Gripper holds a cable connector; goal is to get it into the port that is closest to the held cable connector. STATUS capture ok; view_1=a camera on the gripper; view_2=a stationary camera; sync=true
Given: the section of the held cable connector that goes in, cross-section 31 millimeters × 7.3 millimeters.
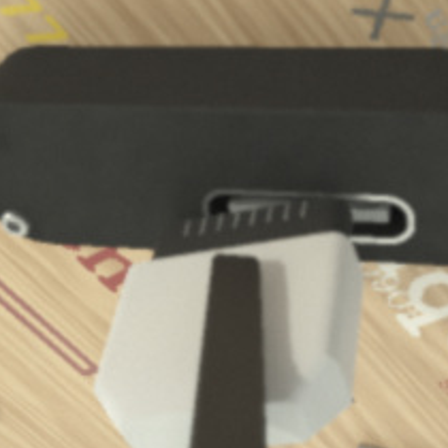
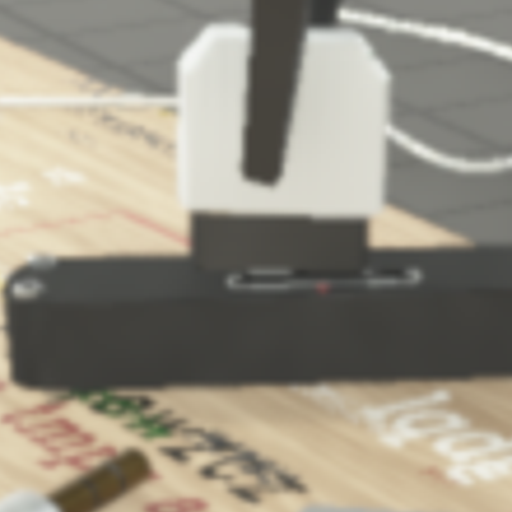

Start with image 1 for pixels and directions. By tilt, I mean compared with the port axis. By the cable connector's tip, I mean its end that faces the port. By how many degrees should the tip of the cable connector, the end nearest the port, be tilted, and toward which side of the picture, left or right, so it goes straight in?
5° to the right
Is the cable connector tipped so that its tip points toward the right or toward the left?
Its tip points toward the left.
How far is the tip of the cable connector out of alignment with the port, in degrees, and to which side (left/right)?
5 degrees, left
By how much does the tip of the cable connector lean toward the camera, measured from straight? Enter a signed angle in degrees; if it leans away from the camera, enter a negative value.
-2°
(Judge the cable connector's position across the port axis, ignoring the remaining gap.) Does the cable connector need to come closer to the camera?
Yes.
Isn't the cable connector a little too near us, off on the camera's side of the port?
No
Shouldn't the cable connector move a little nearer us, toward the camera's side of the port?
Yes
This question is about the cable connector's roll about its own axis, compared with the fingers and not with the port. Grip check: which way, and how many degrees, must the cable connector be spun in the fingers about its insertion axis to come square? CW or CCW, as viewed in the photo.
CW 24°
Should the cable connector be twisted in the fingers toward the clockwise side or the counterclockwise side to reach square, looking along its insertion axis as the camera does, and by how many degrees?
the clockwise side, 24 degrees
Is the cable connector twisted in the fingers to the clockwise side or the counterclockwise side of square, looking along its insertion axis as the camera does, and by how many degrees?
the counterclockwise side, 24 degrees
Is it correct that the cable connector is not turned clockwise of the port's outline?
Yes
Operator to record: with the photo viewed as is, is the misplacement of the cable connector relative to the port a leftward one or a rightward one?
Leftward
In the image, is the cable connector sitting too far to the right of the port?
No
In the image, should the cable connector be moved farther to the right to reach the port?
Yes
